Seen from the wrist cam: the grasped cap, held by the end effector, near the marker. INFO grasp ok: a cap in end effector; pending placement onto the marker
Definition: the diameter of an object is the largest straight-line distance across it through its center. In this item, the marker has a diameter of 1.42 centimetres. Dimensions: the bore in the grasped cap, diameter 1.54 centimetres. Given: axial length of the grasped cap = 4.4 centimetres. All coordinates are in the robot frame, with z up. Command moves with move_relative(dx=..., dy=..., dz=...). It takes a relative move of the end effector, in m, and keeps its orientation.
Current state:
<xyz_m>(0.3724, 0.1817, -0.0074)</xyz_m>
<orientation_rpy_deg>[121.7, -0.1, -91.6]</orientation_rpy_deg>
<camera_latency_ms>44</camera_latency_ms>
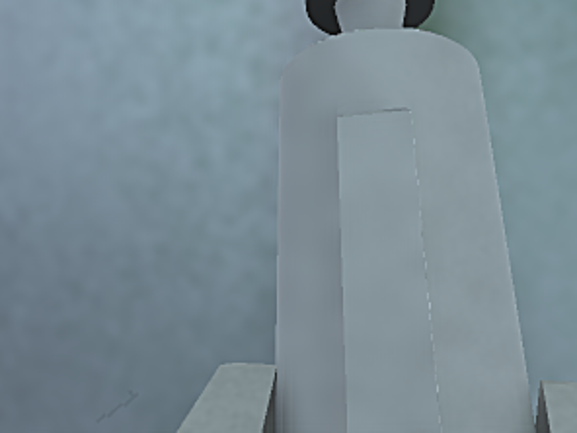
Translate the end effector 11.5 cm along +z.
move_relative(dx=0.0000, dy=0.0000, dz=0.1150)
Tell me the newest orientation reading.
[121.7, -0.1, -91.6]
